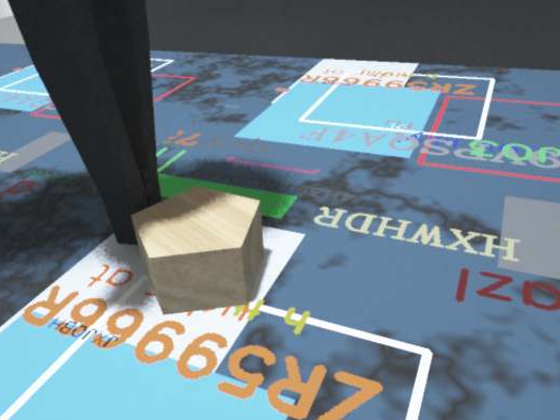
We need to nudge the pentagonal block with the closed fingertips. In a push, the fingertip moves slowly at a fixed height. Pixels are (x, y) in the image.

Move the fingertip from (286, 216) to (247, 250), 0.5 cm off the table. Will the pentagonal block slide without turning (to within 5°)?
No.
